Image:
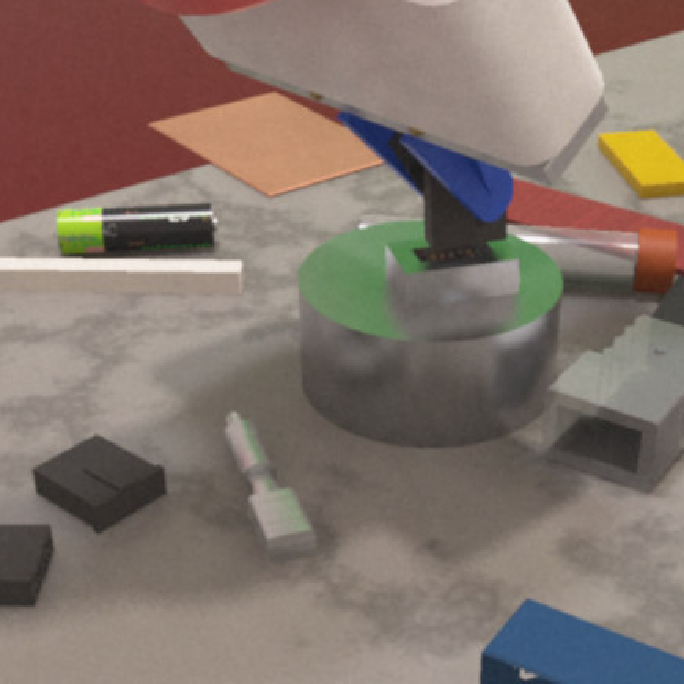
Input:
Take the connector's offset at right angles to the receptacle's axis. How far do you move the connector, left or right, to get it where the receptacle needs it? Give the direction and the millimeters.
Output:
3.2 mm left
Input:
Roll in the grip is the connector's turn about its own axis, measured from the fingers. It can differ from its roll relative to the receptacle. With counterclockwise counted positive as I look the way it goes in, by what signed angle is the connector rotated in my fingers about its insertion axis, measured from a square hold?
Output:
-29°
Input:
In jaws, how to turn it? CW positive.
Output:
-29°
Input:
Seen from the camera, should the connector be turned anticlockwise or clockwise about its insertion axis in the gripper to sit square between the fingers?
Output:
Anticlockwise
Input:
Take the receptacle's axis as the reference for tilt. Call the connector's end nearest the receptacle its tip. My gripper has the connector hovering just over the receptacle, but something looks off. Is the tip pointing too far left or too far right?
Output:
Too far right.
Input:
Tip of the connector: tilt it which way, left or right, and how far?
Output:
3° to the left
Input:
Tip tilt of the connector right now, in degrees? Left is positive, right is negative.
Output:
-3°
